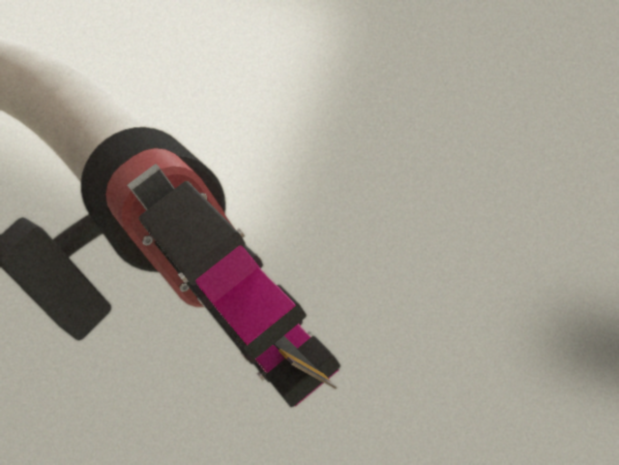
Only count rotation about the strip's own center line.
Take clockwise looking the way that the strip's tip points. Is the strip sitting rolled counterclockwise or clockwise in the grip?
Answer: Clockwise
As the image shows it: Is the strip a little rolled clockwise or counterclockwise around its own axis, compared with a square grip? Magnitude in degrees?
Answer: Counterclockwise, 17°
